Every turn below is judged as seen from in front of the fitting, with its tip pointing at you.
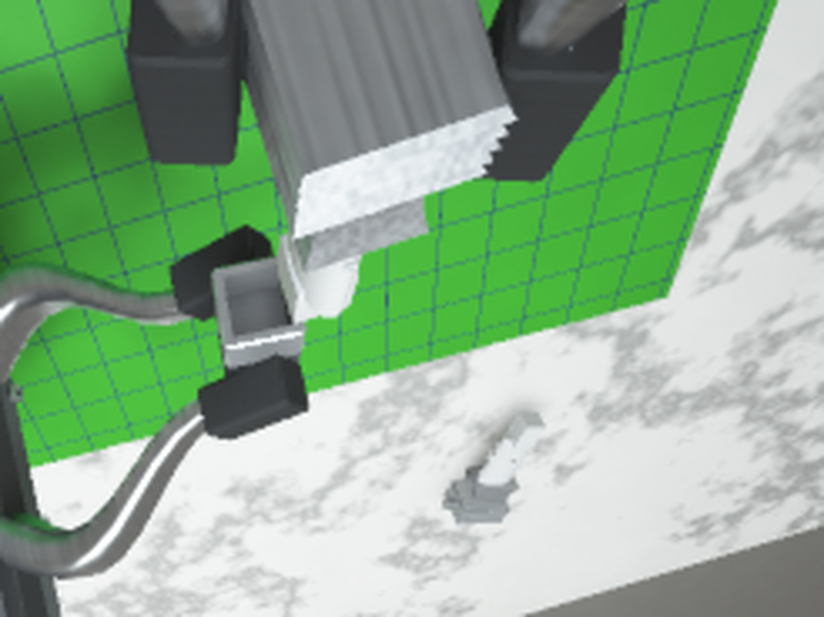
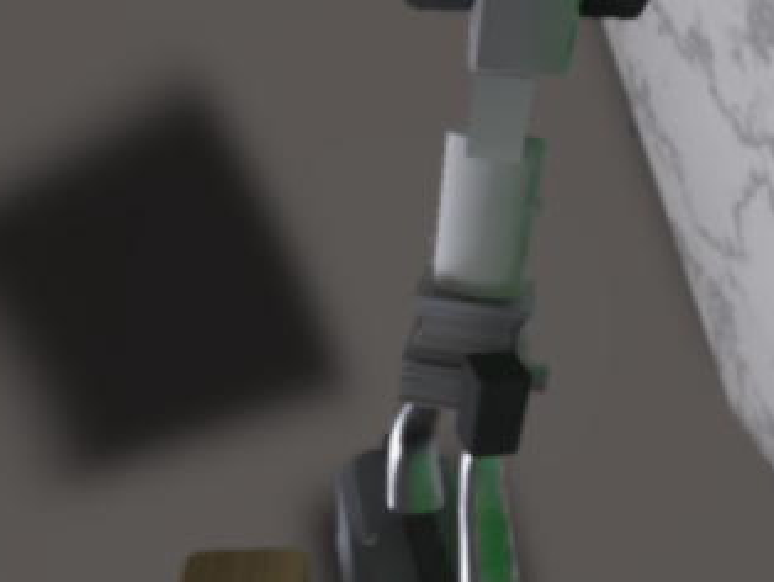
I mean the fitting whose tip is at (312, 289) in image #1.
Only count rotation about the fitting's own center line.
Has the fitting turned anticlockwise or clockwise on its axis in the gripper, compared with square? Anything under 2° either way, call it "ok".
clockwise
